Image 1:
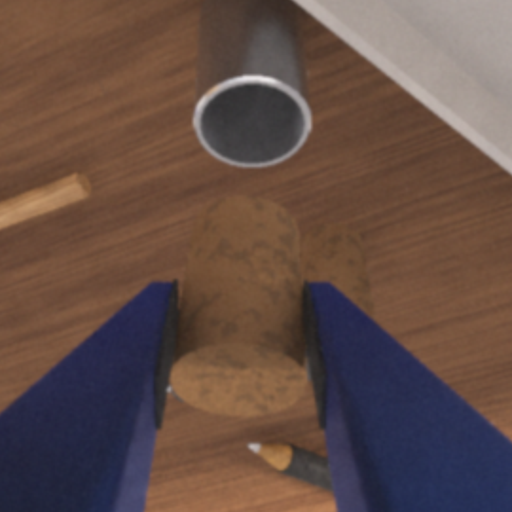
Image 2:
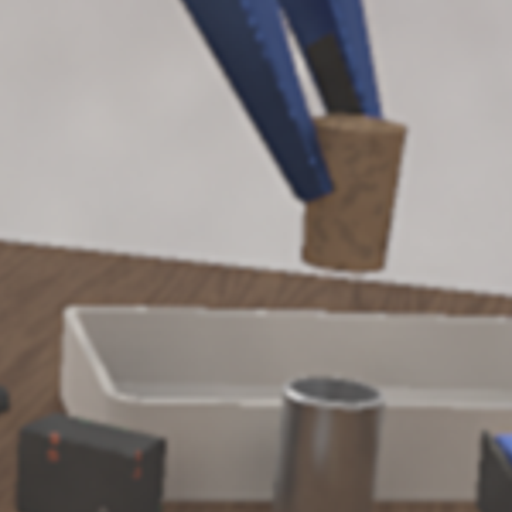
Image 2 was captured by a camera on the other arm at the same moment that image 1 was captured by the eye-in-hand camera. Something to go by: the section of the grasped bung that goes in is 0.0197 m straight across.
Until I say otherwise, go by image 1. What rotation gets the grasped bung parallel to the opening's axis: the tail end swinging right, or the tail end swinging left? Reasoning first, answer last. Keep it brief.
Tip at (245, 232)
30 mm back along its center line: (238, 381)
If it were straight, that would be at (245, 378)
The difference has a component of 7.5 px left
At about 6.6 px/mm, that's 7.5 / 6.6 = 1.1 mm
Its tail end leans asin(1.1 / 30) = 2° that way, so its tip points right
Answer: right

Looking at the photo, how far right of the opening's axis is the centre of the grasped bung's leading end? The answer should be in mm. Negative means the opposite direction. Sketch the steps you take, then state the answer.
Tip at (245, 232), opening at (252, 125)
Gap along the axis ≈ 28.7 mm
Pushed straight in, it lands at (245, 123)
Its miss has a component of 7.5 px left
Scale that way ≈ 5.17 px/mm
Offset = 7.5 / 5.17 = 1.5 mm
Answer: -1.5
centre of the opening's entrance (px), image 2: (334, 390)
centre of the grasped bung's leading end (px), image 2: (342, 263)
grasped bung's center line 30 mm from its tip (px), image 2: (358, 123)
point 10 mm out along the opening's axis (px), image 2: (339, 346)
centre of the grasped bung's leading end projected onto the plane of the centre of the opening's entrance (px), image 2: (329, 390)
